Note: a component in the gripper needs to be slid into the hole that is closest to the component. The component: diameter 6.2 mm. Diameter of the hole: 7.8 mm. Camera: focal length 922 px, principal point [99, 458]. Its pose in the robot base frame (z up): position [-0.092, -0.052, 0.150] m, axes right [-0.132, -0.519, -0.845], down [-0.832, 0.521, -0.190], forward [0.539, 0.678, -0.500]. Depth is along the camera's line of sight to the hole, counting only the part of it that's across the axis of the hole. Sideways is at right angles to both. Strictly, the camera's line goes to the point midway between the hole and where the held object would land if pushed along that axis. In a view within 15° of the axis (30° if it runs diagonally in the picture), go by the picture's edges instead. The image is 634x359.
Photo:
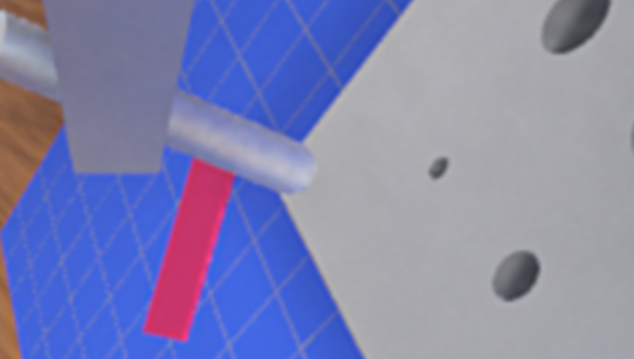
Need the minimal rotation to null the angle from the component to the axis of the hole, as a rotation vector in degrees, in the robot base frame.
[1, 1, 0]

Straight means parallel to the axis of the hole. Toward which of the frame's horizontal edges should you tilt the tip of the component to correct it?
Toward the bottom edge

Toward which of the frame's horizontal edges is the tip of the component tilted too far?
Toward the top edge

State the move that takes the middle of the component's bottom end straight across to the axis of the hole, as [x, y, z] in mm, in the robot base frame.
[-1.1, -0.2, 0.0]

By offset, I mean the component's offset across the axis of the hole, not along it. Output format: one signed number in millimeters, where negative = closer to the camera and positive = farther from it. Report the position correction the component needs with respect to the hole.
-1.0

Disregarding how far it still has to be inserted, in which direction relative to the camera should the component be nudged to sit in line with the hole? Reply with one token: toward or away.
toward

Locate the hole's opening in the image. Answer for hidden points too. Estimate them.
[515, 275]

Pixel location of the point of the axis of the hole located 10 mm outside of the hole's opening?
[472, 255]

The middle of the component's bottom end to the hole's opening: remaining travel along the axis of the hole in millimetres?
41.3 mm

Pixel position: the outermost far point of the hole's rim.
[497, 267]

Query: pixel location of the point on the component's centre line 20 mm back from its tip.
[181, 121]

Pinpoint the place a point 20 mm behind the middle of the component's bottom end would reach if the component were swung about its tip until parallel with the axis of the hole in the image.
[183, 116]

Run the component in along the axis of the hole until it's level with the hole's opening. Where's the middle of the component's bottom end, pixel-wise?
[511, 271]

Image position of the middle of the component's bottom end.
[309, 176]

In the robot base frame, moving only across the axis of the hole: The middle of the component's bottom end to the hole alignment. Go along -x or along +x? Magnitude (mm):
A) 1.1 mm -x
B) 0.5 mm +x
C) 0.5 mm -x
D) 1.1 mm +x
A

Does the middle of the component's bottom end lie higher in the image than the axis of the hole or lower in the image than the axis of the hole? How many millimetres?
0.3 mm higher

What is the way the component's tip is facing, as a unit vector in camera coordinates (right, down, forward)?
[0.86, 0.17, 0.49]
